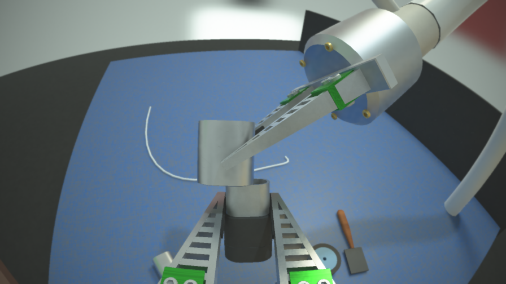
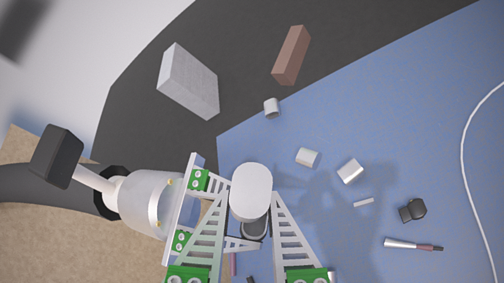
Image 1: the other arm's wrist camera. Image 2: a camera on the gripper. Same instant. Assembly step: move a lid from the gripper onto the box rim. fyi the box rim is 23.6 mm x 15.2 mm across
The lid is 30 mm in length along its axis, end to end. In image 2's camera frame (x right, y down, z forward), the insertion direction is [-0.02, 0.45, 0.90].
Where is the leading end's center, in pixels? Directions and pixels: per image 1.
(225, 182)
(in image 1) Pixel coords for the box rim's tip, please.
(247, 181)
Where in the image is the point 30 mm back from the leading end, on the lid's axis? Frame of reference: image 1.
(226, 123)
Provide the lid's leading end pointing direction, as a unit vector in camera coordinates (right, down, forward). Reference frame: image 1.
[-0.03, 1.00, 0.00]
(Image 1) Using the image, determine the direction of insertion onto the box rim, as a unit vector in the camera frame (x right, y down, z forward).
[0.01, 1.00, 0.06]
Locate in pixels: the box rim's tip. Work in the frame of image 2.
(255, 219)
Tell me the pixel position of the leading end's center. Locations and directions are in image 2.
(247, 199)
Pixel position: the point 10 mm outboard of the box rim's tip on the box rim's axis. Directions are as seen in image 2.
(255, 217)
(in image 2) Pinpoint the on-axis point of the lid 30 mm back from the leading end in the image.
(251, 189)
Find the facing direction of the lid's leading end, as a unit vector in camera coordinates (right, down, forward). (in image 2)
[-0.07, 0.40, 0.91]
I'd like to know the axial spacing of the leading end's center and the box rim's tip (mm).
1.0 mm
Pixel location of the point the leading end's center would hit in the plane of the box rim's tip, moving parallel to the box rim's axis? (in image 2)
(247, 200)
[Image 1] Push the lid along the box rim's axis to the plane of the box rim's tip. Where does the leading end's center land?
(225, 184)
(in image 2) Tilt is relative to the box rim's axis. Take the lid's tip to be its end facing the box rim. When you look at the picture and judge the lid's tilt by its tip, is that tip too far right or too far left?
The tip is too far left.
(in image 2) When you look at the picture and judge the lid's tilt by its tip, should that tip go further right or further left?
The tip should go further right.
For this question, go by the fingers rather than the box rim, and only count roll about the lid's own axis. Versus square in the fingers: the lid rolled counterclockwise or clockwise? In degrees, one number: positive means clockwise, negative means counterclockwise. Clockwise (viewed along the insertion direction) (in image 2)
7
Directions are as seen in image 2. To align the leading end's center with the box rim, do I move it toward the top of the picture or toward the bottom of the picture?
Down
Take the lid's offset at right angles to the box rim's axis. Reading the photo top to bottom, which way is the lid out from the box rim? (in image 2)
Toward the top
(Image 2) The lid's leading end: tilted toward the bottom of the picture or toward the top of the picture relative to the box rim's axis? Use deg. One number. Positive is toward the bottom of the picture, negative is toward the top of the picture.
-3
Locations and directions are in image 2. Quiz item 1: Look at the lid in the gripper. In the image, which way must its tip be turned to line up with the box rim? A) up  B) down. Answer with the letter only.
B
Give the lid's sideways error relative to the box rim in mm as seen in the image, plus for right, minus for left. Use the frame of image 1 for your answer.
-11.6 mm
